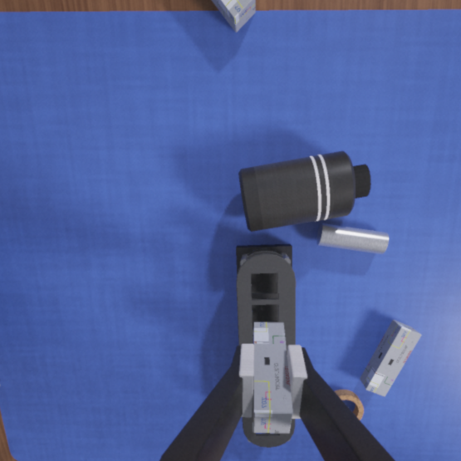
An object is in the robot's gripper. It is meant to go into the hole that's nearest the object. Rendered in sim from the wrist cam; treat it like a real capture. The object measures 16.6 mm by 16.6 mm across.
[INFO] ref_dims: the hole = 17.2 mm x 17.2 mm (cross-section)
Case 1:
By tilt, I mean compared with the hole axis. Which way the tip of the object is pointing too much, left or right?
It points too much to the right.

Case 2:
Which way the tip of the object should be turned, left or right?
It should be turned to the left.

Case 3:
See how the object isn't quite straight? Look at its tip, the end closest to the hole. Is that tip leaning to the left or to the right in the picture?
Right

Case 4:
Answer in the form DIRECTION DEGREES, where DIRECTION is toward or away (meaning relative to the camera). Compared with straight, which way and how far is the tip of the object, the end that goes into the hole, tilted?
toward 23

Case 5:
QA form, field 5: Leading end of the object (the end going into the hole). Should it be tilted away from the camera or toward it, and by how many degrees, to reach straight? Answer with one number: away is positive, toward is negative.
23°

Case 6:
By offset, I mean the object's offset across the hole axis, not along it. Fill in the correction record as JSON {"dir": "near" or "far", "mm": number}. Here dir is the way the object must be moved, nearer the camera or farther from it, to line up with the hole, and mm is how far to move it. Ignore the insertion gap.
{"dir": "near", "mm": 1.6}

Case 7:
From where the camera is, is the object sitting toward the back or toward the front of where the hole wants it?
back

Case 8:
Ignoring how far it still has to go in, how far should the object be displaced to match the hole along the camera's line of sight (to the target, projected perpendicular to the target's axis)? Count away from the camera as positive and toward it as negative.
-1.6 mm
